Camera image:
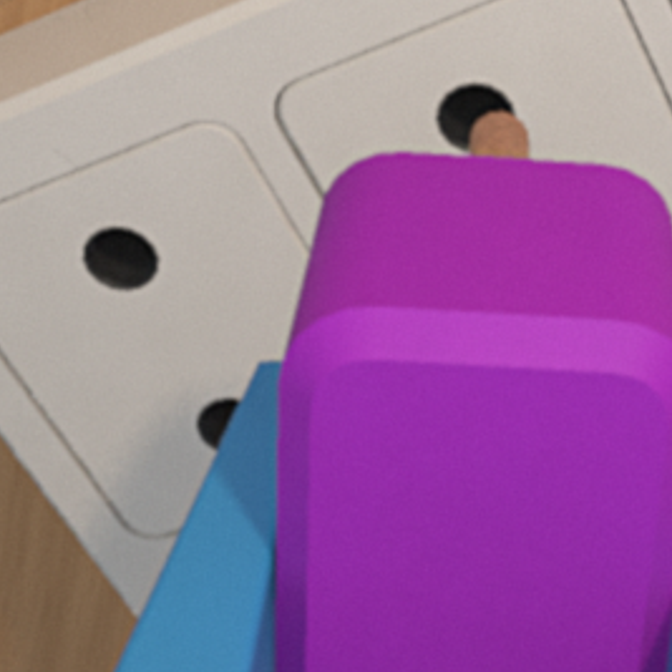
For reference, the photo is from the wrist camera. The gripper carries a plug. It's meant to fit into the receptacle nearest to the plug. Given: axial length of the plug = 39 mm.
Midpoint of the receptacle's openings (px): (525, 212)

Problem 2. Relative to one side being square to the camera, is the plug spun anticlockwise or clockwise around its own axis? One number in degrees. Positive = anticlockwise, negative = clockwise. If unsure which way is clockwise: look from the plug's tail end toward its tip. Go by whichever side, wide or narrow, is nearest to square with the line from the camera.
-1
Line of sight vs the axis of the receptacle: 31°
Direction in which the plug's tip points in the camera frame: [-0.01, -0.41, 0.91]

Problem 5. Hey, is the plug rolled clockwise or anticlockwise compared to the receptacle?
Clockwise
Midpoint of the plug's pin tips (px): (492, 247)
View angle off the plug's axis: 29°
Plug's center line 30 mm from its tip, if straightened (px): (476, 508)

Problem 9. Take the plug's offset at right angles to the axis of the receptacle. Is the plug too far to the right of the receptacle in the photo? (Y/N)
N

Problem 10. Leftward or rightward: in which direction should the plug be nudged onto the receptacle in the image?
Rightward

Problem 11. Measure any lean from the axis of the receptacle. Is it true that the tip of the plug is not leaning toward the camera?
Yes

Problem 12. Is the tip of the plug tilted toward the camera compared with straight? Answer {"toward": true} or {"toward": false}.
{"toward": false}
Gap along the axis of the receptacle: 7.3 mm
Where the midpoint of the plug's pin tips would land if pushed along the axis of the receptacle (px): (495, 199)
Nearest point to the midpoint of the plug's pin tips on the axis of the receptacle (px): (524, 261)

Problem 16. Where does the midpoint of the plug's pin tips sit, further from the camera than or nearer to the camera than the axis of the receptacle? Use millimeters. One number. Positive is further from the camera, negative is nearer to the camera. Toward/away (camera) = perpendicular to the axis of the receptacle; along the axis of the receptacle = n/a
-1.1
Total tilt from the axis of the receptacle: 3°
